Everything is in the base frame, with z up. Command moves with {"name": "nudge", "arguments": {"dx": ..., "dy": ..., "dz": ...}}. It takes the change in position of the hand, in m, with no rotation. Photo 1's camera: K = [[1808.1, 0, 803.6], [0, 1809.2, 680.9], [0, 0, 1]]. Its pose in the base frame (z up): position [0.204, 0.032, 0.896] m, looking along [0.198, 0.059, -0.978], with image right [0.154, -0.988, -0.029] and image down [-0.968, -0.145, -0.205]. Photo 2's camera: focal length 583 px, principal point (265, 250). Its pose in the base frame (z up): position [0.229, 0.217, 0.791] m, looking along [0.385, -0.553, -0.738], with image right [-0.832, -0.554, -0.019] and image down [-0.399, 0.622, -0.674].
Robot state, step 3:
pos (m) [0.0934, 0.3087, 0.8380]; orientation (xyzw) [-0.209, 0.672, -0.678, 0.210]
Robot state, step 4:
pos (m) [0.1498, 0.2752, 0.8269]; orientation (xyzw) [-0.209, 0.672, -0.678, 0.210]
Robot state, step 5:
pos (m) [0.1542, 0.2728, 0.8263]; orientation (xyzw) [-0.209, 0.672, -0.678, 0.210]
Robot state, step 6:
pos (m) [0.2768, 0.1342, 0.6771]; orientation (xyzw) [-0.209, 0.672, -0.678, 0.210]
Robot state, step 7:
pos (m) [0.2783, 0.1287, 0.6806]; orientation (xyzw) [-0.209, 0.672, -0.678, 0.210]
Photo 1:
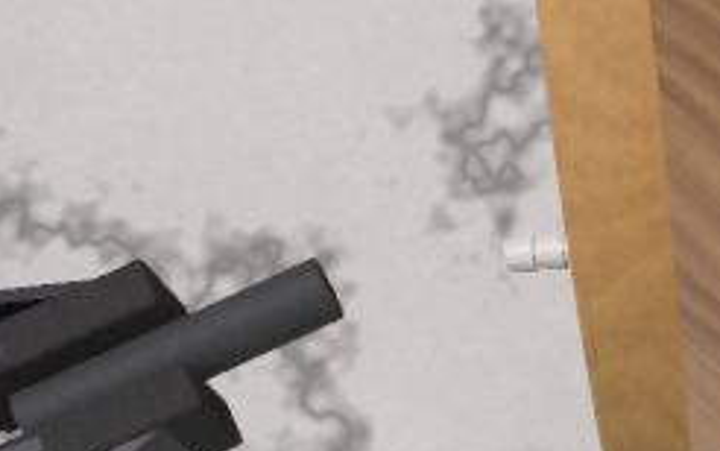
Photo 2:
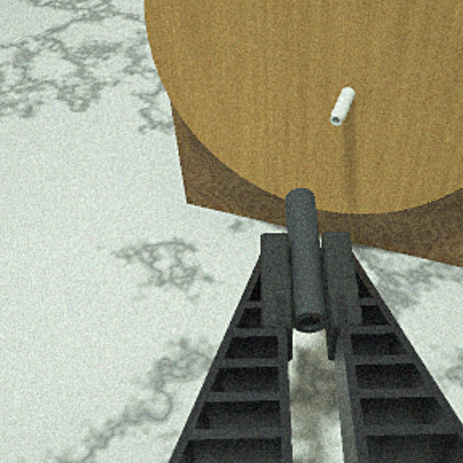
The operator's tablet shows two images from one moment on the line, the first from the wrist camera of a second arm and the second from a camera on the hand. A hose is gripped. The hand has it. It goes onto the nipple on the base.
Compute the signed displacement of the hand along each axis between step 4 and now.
[0.1285, -0.1465, -0.1463]

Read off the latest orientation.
[-0.209, 0.672, -0.678, 0.210]

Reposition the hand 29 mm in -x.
{"name": "nudge", "arguments": {"dx": -0.0290, "dy": 0.0000, "dz": 0.0000}}
